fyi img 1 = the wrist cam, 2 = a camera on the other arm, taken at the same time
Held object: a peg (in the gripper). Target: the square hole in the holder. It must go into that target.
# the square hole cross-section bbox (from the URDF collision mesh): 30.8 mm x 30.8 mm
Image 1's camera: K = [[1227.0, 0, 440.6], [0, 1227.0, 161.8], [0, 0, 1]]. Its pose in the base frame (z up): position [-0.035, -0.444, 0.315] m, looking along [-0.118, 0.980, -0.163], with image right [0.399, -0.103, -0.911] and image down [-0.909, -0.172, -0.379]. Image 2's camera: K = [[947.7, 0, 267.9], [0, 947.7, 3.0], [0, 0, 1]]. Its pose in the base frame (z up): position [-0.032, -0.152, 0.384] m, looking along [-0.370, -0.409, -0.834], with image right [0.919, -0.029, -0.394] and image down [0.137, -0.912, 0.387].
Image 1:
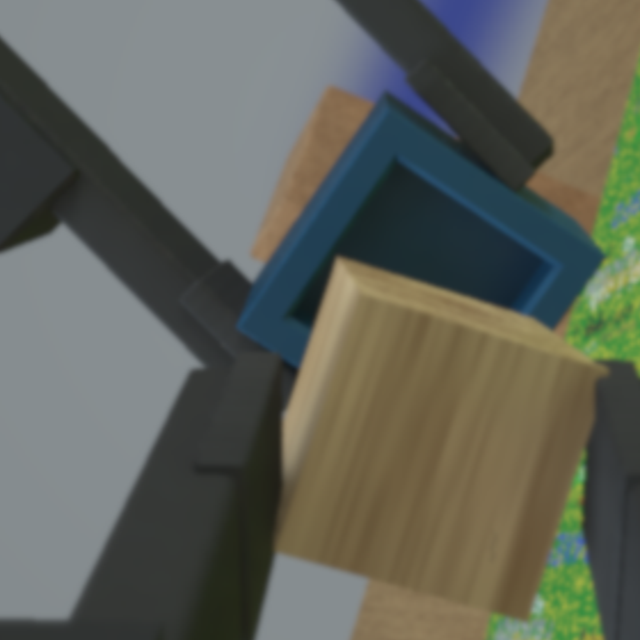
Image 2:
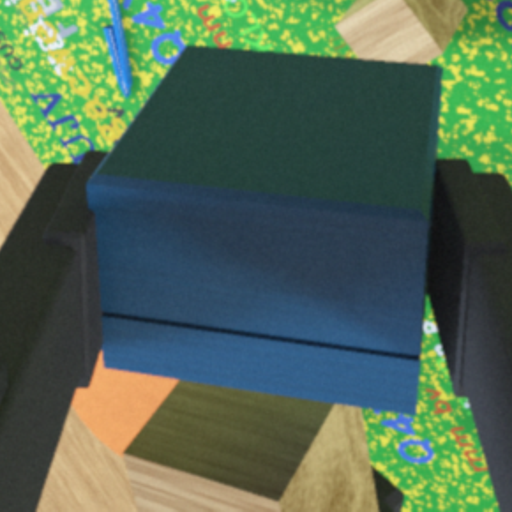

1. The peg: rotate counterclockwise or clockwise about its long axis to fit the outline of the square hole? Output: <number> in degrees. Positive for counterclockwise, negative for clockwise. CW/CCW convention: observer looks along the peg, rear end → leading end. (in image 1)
-16

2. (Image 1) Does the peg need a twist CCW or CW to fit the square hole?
It needs a 16° twist CW.

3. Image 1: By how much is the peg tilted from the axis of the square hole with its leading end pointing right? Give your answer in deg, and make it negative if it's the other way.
-6

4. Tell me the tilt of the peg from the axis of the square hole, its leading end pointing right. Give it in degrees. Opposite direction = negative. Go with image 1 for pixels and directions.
-6

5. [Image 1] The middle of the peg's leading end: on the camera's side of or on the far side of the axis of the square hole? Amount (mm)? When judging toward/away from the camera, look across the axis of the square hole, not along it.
far side, 6.1 mm

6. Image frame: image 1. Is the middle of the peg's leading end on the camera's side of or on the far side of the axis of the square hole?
far side

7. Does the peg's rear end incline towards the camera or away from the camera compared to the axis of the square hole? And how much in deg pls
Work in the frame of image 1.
towards, 7°

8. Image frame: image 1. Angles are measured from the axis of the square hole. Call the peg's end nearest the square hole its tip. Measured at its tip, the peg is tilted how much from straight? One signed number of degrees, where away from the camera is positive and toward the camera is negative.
+7°

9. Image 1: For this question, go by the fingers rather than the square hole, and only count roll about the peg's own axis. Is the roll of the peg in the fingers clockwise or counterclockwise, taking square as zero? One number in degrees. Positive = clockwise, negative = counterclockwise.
17
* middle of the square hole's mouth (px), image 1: (422,292)
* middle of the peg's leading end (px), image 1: (403,386)
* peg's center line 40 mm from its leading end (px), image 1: (445,459)
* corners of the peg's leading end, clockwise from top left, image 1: (337,256), (531,318), (468,512), (272,455)
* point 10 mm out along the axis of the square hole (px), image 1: (425,309)
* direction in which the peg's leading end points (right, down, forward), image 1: [-0.14, -0.02, 0.99]
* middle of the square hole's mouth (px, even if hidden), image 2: (285,291)
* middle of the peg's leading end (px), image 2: (241,409)
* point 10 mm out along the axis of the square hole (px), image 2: (285,342)
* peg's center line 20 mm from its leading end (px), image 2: (261,500)
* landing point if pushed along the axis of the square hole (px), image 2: (238,283)
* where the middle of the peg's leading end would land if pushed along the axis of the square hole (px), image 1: (398,332)

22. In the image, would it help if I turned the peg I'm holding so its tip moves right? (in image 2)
Yes

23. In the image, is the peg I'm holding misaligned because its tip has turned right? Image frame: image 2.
No
